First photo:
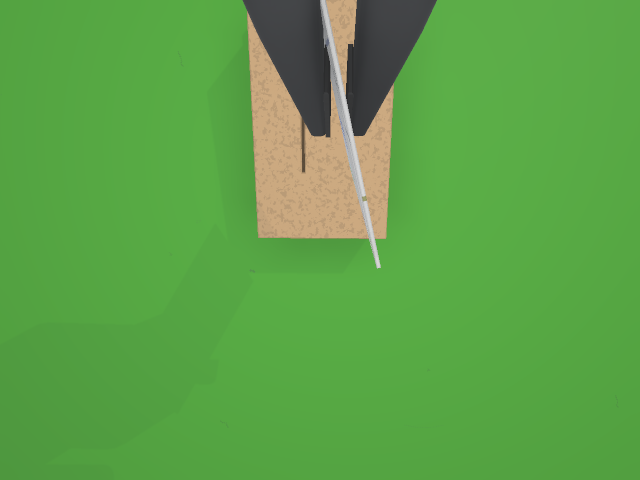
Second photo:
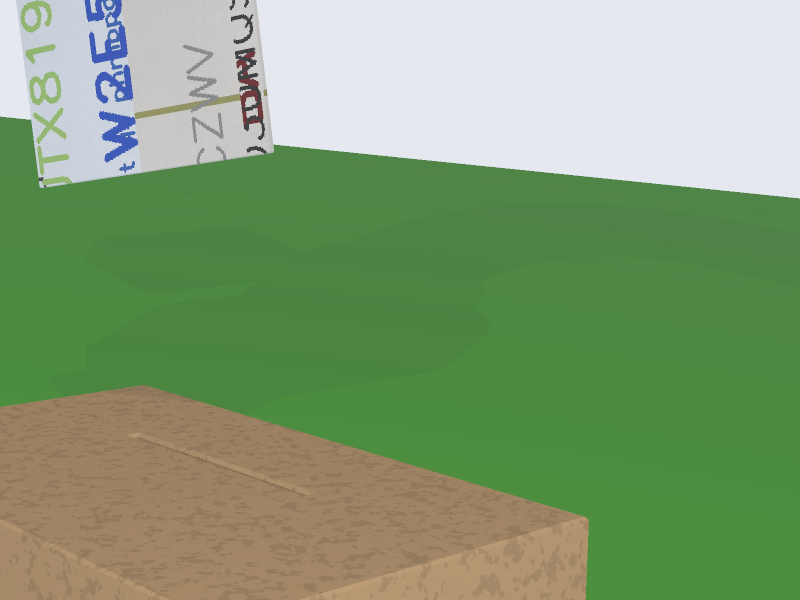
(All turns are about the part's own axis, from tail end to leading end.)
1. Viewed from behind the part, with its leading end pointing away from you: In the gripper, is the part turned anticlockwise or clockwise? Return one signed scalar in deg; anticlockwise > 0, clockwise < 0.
13

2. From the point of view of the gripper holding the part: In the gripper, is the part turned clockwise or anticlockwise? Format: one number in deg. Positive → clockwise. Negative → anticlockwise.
-13

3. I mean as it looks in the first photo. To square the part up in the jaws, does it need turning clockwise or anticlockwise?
clockwise

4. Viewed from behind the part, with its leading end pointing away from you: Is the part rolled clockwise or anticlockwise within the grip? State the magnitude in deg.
13° anticlockwise
